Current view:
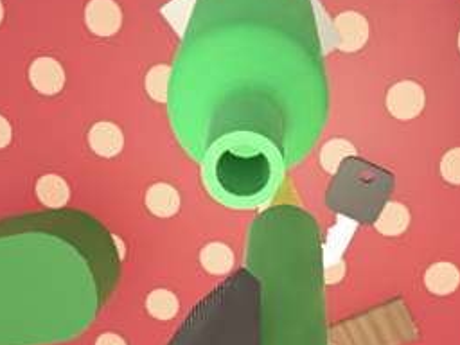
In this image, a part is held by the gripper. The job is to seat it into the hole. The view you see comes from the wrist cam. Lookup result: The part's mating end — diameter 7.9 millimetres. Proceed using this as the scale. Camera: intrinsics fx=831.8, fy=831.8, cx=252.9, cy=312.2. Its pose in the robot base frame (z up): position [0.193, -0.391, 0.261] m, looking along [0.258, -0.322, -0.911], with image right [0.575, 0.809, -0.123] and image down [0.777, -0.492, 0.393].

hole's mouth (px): (243, 171)
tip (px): (286, 181)
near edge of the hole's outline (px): (243, 144)

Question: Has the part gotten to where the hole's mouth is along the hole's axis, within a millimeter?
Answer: no
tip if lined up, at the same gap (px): (239, 221)
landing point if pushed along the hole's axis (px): (284, 134)

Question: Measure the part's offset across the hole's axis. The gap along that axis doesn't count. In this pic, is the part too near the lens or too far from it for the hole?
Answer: Too near

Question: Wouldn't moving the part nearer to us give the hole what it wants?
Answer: No

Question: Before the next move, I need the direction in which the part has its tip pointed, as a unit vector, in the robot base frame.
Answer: [-0.14, 0.01, -0.99]

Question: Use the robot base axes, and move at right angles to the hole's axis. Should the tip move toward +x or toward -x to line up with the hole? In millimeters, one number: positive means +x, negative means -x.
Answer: 1

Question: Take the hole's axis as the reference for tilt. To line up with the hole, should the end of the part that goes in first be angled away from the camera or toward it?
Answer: toward

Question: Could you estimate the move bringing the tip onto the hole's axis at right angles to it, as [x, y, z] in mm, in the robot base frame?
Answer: [1.3, -10.0, -0.2]

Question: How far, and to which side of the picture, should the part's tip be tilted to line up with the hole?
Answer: 1.8° to the left

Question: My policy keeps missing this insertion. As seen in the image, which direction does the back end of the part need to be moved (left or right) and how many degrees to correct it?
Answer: Right, 1.8 degrees

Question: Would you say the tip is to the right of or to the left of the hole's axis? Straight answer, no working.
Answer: right
